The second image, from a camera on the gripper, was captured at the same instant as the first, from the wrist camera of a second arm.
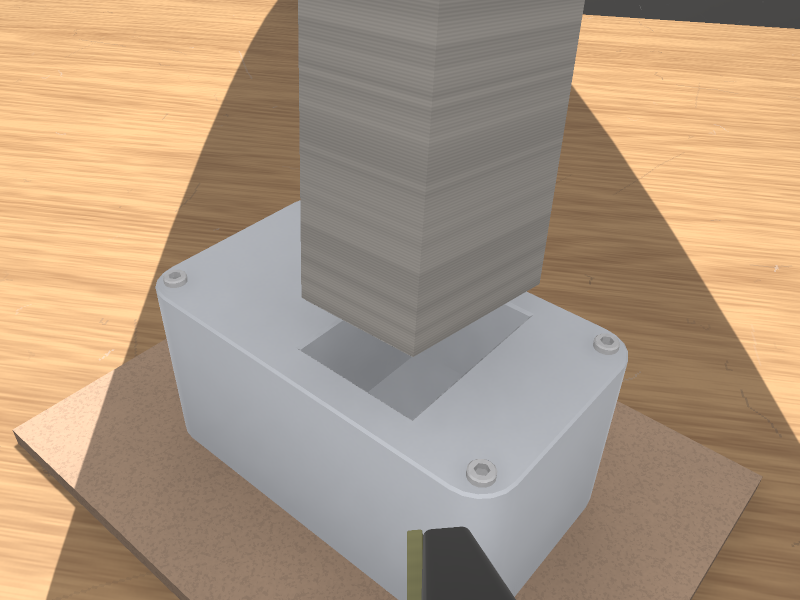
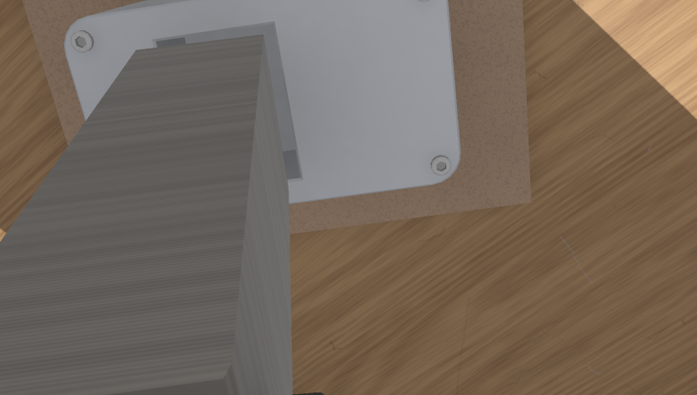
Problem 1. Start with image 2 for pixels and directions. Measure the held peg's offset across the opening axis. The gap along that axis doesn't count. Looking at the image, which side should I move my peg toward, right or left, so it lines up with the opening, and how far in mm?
Right, 1 mm

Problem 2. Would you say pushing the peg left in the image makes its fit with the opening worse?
Yes

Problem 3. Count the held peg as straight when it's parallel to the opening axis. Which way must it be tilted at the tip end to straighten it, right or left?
right

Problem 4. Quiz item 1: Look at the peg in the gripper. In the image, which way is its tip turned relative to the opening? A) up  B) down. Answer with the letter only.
A

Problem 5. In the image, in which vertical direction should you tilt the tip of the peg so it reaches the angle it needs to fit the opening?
Down

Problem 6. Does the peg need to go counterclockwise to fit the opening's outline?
Yes
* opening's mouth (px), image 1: [418, 330]
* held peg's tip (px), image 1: [424, 294]
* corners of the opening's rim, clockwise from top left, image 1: [300, 347], [423, 262], [530, 314], [411, 417]
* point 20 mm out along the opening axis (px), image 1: [422, 249]
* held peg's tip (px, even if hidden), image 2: [217, 122]
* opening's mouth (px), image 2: [230, 112]
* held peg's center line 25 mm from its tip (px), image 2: [206, 169]
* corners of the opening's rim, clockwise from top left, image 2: [155, 41], [272, 24], [300, 178], [192, 193]
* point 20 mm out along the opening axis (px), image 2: [215, 134]
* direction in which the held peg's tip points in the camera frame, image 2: [-0.09, -0.48, 0.87]
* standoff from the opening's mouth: 10 mm
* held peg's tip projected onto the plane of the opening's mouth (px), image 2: [225, 111]
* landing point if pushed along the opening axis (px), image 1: [422, 334]

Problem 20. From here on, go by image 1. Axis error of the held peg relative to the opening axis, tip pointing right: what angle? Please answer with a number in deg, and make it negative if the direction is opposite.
-1
